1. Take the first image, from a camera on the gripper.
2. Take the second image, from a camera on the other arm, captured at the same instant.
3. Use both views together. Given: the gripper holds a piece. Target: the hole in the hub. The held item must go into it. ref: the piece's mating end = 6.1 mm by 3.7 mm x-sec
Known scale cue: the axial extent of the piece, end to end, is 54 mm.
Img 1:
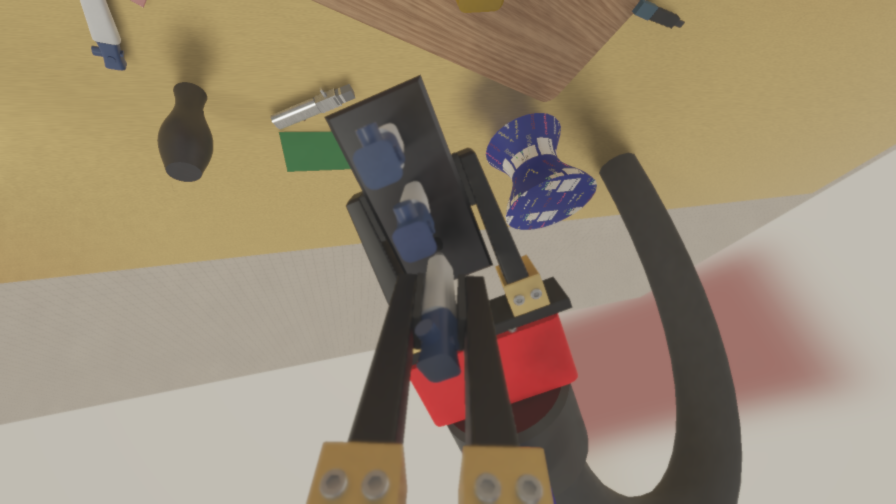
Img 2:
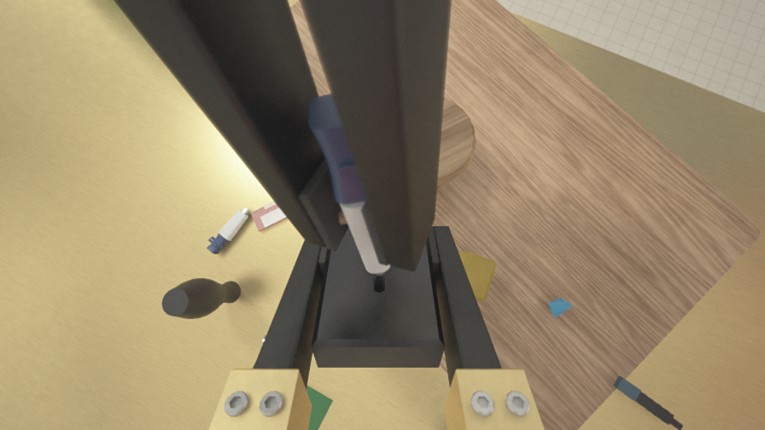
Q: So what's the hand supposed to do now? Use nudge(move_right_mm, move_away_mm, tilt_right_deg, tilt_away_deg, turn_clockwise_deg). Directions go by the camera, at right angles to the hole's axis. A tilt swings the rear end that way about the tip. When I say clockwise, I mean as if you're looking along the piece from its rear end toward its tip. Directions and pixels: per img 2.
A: nudge(-0.1, 1.5, 7, 8, 7)
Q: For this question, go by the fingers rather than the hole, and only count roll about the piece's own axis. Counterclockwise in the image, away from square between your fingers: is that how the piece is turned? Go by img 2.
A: Yes
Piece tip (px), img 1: [440, 257]
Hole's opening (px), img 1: [437, 243]
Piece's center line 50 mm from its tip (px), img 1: [439, 358]
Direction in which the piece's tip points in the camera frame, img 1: [-0.01, -0.57, 0.82]
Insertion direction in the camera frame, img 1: [-0.07, -0.42, 0.90]
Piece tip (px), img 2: [379, 266]
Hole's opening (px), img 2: [379, 284]
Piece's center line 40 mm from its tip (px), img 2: [354, 167]
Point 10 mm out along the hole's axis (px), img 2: [379, 265]
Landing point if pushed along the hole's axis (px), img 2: [379, 287]
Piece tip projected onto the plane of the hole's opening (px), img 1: [439, 246]
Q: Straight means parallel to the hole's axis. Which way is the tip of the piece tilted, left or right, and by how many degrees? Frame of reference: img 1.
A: Right, 4.6 degrees
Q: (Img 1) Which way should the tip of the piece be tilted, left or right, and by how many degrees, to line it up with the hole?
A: Left, 4.6 degrees
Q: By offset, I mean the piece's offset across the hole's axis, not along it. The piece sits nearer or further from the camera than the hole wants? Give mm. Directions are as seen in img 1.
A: Further, 1.4 mm.
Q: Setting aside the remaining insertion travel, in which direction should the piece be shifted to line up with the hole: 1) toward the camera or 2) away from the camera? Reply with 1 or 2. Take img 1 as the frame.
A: 1
